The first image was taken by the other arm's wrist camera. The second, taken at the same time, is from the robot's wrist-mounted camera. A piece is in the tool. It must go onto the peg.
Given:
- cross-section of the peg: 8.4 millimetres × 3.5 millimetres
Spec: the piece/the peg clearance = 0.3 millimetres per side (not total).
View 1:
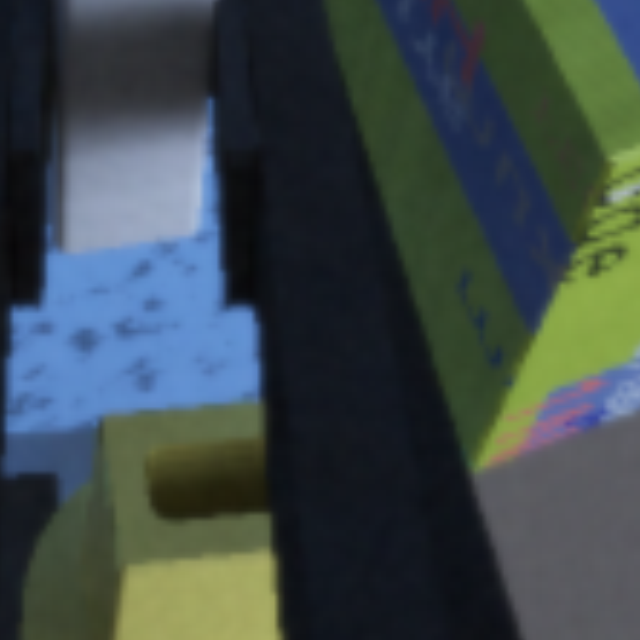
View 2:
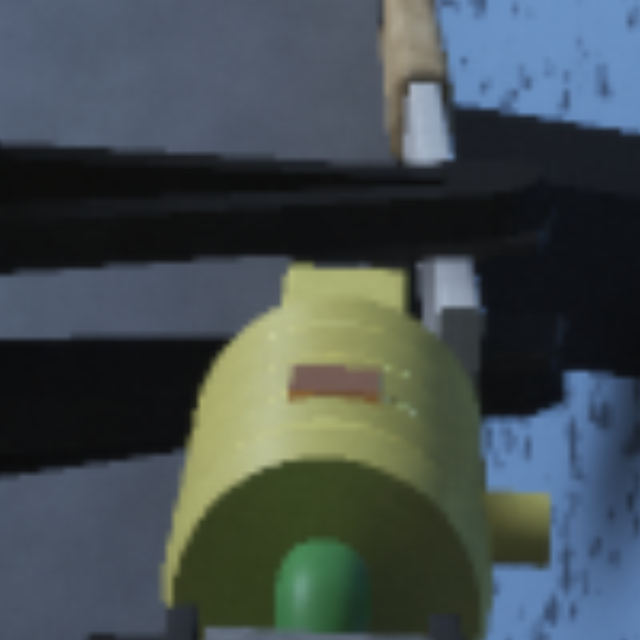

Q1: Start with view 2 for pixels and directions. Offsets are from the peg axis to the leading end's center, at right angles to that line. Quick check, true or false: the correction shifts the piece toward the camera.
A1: False
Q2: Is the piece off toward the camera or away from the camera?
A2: toward the camera
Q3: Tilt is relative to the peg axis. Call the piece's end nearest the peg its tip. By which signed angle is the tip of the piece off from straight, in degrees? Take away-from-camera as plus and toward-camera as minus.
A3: -3°
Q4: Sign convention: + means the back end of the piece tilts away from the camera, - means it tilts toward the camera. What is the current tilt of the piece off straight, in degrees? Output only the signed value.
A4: +3
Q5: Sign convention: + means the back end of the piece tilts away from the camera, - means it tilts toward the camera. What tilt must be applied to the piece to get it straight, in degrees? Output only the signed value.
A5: -3
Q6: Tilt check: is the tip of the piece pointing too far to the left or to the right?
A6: right
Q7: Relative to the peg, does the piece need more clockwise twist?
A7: Yes.
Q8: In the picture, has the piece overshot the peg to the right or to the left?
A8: It has overshot to the left.
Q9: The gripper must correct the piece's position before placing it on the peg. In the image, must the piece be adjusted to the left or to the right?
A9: To the right
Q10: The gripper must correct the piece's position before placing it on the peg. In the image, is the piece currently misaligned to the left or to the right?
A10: To the left
